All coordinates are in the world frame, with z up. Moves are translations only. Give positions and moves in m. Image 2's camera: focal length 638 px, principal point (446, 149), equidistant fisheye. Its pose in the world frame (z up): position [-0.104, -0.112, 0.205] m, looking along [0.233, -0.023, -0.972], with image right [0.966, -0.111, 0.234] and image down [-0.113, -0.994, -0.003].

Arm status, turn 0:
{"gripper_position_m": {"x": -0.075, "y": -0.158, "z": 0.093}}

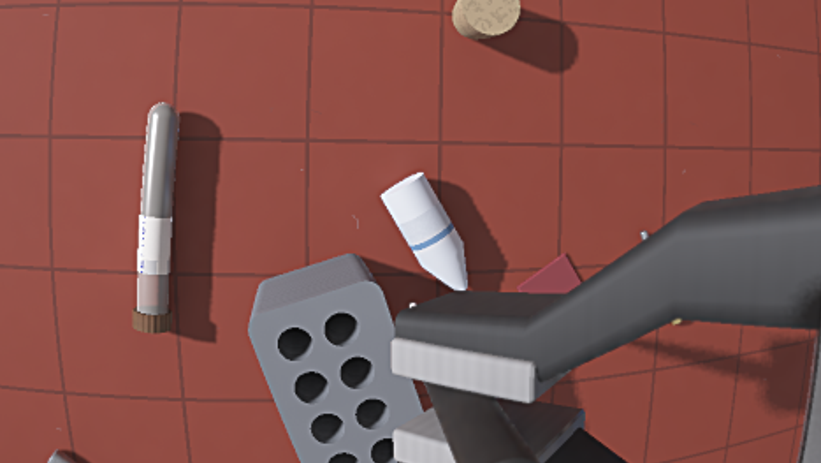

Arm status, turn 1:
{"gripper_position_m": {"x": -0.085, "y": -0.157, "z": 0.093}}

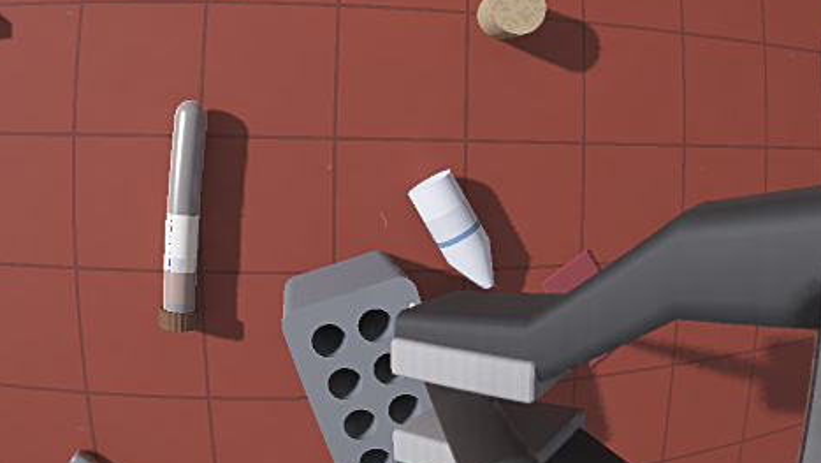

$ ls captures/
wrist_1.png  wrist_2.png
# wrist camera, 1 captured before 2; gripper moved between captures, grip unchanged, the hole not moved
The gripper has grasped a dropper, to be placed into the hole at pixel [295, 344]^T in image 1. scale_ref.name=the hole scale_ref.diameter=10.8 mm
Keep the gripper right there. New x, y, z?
{"x": -0.085, "y": -0.157, "z": 0.093}
